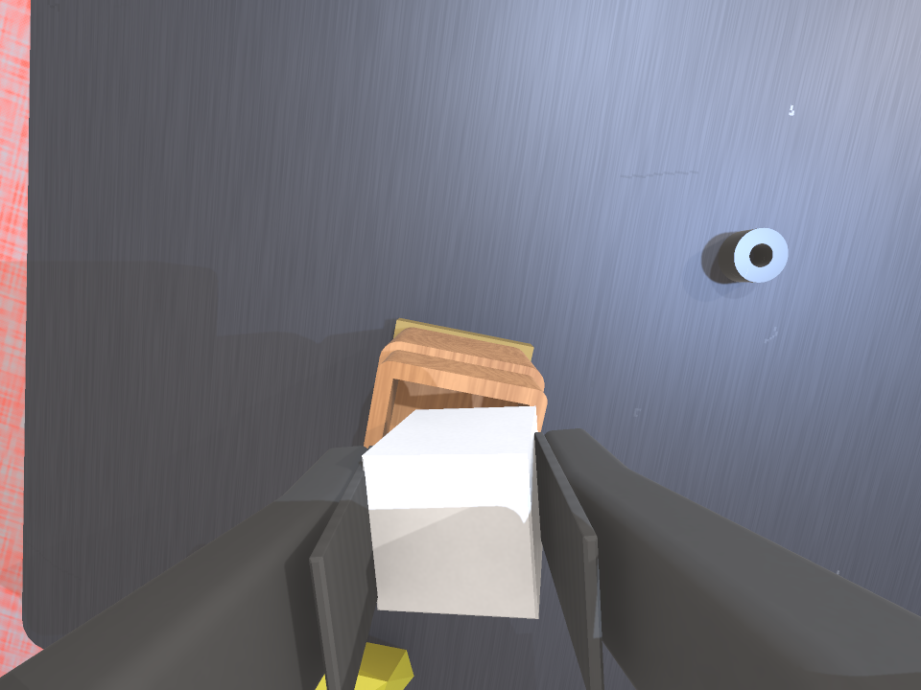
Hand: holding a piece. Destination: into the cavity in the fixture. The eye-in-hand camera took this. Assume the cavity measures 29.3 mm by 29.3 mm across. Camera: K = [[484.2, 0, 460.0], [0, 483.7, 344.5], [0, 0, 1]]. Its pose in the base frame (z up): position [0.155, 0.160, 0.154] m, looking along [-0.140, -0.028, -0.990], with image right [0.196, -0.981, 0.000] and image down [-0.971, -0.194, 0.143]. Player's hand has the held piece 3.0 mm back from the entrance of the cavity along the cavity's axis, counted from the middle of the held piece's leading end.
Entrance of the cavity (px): [448, 457]
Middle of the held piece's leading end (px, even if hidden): [479, 466]
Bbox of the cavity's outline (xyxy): [369, 378, 529, 532]
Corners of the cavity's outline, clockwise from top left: [393, 378], [529, 405], [500, 532], [369, 507]
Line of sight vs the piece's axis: 22°
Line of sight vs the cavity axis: 21°
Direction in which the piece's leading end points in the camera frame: [0.19, -0.11, 0.97]
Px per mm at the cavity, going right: 4.7
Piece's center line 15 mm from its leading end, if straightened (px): [482, 499]
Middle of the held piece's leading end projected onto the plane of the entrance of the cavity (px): [478, 460]
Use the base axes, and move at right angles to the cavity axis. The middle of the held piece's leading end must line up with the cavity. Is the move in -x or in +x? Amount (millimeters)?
0.4 mm -x
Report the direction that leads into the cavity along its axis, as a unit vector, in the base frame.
[0.00, 0.00, -1.00]
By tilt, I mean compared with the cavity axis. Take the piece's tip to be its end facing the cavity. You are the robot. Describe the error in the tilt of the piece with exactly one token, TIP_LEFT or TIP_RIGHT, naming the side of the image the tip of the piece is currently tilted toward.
TIP_RIGHT
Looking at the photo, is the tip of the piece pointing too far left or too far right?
It's pointing too far right.
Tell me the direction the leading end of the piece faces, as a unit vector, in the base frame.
[0.01, -0.20, -0.98]
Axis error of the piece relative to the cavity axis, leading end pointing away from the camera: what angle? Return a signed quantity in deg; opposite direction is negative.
2
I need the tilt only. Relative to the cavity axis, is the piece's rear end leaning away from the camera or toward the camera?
Toward
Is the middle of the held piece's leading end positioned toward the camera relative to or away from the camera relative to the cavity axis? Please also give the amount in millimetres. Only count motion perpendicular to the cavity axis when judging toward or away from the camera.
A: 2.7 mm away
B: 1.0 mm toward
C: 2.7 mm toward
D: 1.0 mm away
D
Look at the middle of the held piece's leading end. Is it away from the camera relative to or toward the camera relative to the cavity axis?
Away
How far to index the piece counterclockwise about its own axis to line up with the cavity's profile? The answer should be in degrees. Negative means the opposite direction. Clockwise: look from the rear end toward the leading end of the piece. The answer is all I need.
-16
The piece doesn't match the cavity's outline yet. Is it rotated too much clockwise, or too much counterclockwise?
It's rotated too much counterclockwise.
